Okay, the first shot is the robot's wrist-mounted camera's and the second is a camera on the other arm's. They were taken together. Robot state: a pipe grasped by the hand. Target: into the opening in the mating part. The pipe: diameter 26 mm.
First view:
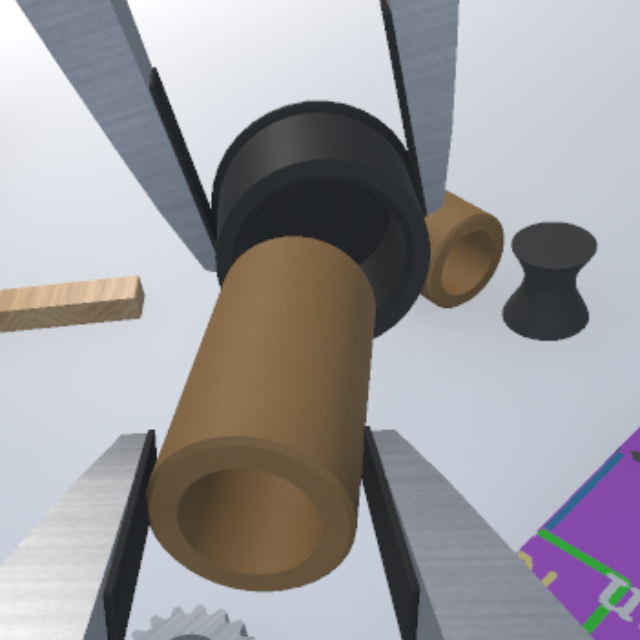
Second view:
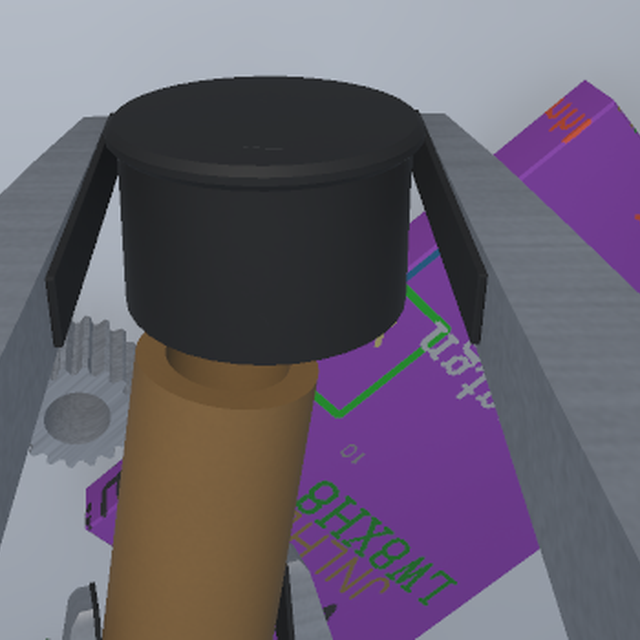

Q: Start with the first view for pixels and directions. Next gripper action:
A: Swing the pipe's tail end 9° right, pivoting on its tip. Shift the pipe 5.3 mm right and 1.7 mm to the near side. Then guide it straight in.

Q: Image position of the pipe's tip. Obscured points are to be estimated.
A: [297, 308]

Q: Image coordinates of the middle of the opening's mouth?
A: [323, 263]

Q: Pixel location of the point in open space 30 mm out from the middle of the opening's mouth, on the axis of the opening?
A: [336, 359]

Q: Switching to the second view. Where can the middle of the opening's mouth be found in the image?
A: [265, 287]

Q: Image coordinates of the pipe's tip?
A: [227, 356]

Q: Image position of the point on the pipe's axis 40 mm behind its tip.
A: [193, 593]

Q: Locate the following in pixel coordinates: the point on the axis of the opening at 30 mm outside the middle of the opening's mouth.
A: [267, 471]

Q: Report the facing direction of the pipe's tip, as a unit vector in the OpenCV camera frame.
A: [0.14, -0.96, -0.23]

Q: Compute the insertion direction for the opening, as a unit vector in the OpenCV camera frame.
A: [-0.01, -0.96, -0.29]

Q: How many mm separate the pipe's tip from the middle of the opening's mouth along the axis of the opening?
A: 11.3 mm

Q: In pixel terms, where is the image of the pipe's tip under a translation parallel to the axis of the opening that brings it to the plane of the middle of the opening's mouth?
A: [226, 284]

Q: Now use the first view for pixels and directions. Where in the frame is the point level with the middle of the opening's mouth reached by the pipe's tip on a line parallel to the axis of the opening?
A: [294, 275]
